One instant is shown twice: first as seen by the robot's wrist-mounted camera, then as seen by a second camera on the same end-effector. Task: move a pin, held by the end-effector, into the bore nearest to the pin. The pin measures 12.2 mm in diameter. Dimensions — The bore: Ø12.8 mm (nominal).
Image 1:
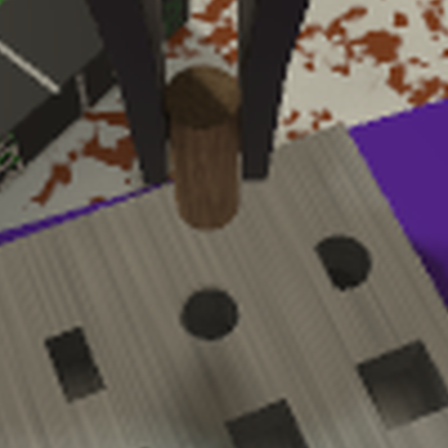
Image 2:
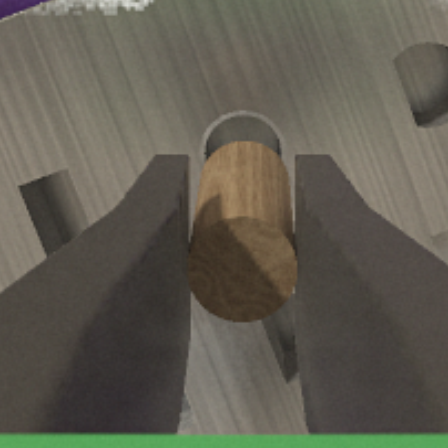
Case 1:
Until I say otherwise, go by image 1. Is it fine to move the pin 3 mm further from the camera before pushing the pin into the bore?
No. That move goes the wrong way. Swing the pin's rear end 4° further from the camera, pivoting on its leading end. Shift the pin 3 mm nearer to the camera. Then push it straight in.
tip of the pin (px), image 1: (207, 202)
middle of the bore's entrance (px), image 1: (210, 312)
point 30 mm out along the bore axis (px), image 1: (208, 251)
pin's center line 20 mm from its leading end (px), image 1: (205, 152)
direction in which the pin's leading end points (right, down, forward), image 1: [0.01, 0.39, 0.92]
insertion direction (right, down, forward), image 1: [0.00, 0.45, 0.89]
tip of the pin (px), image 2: (244, 184)
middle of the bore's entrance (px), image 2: (243, 154)
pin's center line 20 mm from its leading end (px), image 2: (243, 224)
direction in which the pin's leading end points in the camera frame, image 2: [0.01, -0.21, 0.98]
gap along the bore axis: 44 mm
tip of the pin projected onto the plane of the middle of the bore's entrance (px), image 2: (244, 135)
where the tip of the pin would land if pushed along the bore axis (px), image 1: (210, 299)
